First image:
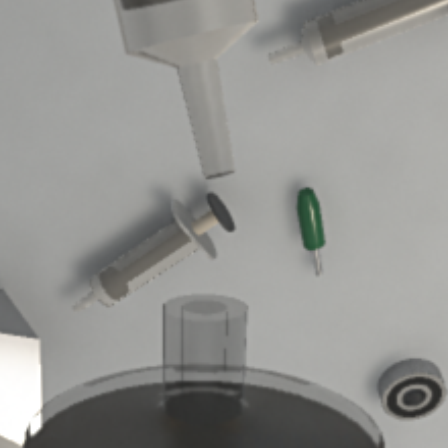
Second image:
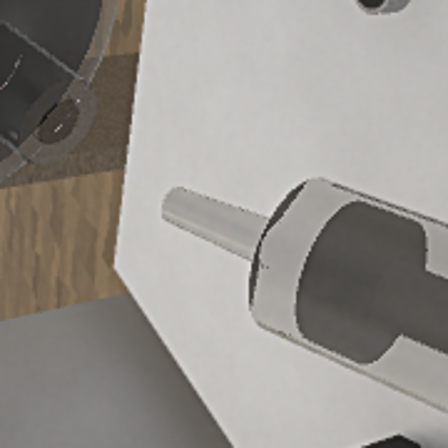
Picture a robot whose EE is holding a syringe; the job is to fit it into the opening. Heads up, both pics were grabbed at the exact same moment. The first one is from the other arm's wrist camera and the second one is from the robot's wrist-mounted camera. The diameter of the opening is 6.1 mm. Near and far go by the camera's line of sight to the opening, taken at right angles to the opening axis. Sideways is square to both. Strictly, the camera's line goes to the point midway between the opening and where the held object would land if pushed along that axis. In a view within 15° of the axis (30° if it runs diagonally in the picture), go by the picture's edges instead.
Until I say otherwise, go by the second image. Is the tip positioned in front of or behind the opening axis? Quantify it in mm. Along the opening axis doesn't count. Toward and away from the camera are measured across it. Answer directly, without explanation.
Behind, 3 mm
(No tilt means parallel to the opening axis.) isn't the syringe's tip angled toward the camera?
no
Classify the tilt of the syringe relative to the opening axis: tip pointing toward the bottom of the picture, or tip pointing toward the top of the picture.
Down
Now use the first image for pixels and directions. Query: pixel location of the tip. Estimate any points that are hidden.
(219, 175)
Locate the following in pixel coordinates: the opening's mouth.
(204, 307)
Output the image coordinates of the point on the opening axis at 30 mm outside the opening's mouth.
(209, 70)
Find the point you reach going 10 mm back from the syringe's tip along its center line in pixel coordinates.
(203, 95)
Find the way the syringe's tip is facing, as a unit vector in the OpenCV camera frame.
[0.23, 0.91, 0.35]
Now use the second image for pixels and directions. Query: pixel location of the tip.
(173, 204)
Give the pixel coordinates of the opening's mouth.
(58, 122)
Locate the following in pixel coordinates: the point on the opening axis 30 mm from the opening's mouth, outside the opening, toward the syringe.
(243, 265)
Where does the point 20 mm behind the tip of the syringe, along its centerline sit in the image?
(322, 265)
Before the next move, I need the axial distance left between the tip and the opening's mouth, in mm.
17 mm
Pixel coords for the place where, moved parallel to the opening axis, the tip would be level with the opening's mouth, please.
(74, 128)
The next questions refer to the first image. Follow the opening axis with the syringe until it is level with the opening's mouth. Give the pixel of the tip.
(216, 300)
